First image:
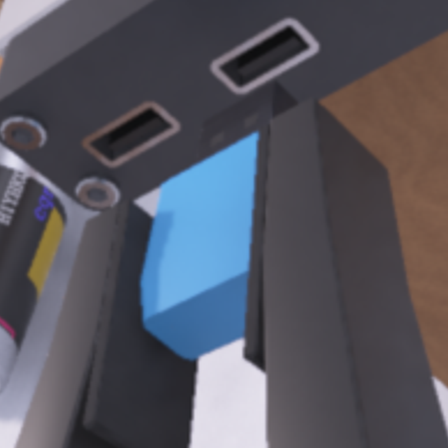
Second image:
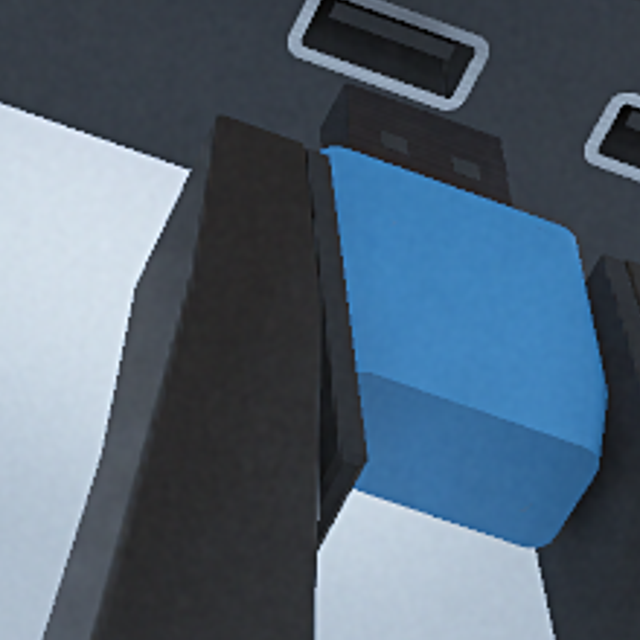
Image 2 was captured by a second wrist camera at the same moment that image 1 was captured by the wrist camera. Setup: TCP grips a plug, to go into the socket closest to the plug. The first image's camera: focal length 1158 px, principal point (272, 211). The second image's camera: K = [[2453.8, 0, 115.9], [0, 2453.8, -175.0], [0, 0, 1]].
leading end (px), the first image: (250, 111)
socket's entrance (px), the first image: (264, 57)
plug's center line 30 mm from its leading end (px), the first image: (224, 292)
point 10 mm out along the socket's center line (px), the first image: (259, 108)
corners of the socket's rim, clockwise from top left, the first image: (216, 66), (290, 23), (312, 47), (239, 88)
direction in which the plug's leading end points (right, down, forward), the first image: [0.08, -0.71, 0.70]
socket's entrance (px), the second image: (388, 46)
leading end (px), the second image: (410, 133)
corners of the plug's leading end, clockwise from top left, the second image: (344, 79), (503, 137), (474, 186), (318, 129)
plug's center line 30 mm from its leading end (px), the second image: (443, 422)
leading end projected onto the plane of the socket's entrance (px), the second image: (398, 57)
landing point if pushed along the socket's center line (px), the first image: (254, 57)
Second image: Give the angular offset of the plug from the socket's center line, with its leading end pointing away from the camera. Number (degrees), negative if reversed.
-2
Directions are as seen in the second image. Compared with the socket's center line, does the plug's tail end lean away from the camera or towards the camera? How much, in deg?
away, 2 deg
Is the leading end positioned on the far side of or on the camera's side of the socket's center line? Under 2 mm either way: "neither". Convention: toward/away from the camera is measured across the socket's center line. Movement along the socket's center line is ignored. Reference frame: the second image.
neither
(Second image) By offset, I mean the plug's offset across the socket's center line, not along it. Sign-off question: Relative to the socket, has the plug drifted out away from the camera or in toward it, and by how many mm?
Out away from the camera, 1.1 mm
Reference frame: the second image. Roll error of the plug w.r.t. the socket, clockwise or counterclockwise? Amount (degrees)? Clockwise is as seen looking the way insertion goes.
0 deg
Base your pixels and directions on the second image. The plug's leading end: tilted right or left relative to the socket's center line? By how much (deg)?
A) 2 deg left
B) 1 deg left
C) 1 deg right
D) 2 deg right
D
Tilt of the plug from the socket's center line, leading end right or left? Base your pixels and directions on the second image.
right
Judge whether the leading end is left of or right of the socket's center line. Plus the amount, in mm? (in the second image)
right, 0.6 mm
